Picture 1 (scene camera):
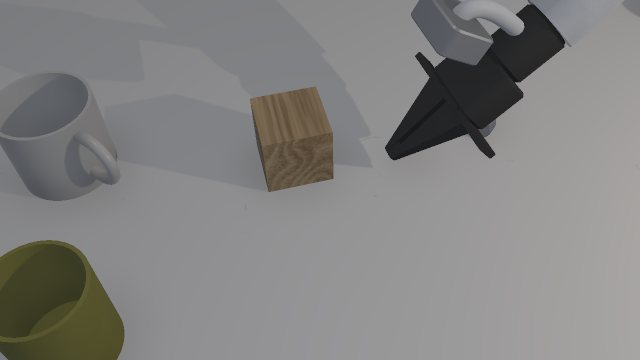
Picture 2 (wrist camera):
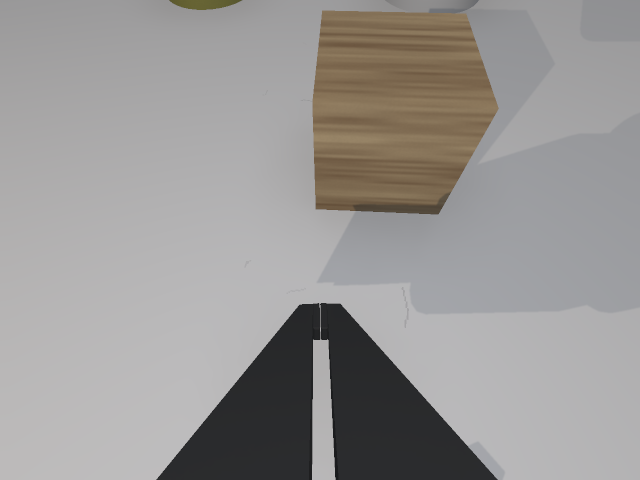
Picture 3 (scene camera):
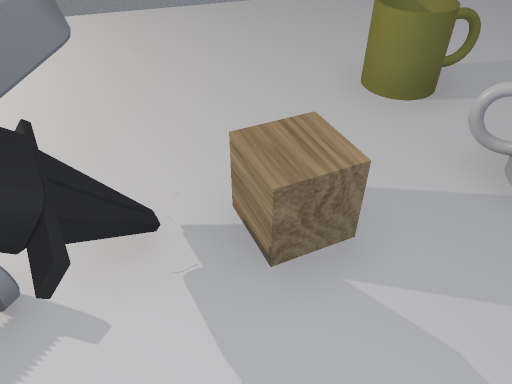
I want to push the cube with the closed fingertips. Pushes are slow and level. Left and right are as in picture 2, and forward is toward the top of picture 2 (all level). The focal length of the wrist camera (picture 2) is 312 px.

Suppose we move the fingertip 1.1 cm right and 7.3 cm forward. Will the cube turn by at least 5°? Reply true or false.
true

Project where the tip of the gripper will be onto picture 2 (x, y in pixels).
(343, 158)

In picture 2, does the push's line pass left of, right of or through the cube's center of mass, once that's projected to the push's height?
Left of it

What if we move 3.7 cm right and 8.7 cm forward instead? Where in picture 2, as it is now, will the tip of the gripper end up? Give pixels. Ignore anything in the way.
(393, 138)

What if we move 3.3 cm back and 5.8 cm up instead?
(317, 405)
